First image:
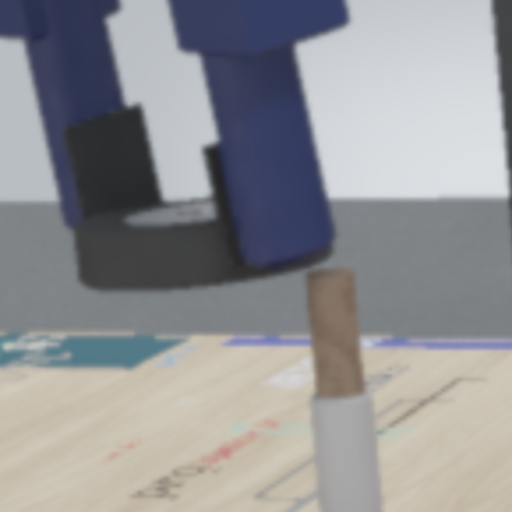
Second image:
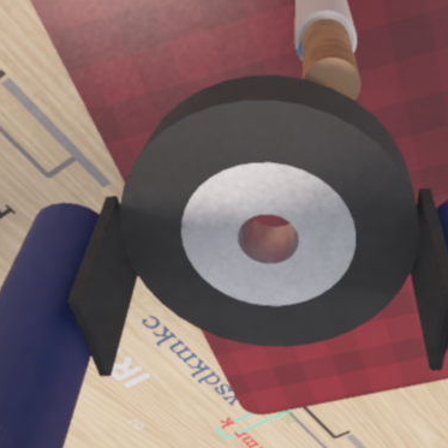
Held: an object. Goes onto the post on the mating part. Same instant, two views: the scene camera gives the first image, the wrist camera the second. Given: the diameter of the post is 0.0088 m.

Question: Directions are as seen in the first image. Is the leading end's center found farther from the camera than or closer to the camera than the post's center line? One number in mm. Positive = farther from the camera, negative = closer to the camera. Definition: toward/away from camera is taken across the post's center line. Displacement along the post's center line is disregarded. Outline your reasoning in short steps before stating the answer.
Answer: The first image: leading end at (206, 269), post at (329, 272)
The second image: leading end at (273, 203), post at (331, 85)
Let g be the gap along the axis, d the offset away from the first image's camera, and s the offset to the right in the first image
s ≈ -21.4 mm
In the first image it looks 2.2 mm out along the axis: 0.98 g + 0.18 d = 2.2
In the second image it looks -12.1 mm across the axis (right is positive): -0.76 d + 0.65 s = -12.1
Solving: g = 2.7 mm, d = -2.4 mm
=> -2.4

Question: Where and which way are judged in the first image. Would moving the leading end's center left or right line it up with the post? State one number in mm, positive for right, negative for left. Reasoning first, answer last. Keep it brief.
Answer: Leading end at (206, 269), post at (329, 272)
Gap along the axis ≈ 2.8 mm
Pushed straight on, it lands at (208, 285)
Its miss has a component of 122.1 px left
Scale that way ≈ 5.7 px/mm
Offset = 122.1 / 5.7 = 21.4 mm
=> 21.4

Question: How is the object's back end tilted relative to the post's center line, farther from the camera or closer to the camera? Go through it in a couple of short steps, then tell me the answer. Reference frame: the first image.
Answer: If it were straight, the object would be seen about 80° from end-on
It's seen about 82° from end-on
Its back end leans 82 - 80 = 2° farther from the camera, so its leading end points closer to the camera
=> Farther
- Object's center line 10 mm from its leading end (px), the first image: (199, 212)
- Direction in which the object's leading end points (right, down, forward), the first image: [0.12, 0.99, -0.05]
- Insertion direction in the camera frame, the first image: [0.09, 1.00, -0.01]
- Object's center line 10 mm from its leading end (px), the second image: (268, 239)
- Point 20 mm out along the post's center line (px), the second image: (339, 145)
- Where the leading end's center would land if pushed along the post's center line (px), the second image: (274, 195)

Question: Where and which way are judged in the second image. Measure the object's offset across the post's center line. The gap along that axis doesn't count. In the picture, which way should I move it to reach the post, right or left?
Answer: right

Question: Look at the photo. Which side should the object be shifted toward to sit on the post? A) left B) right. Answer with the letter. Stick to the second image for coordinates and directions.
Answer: B
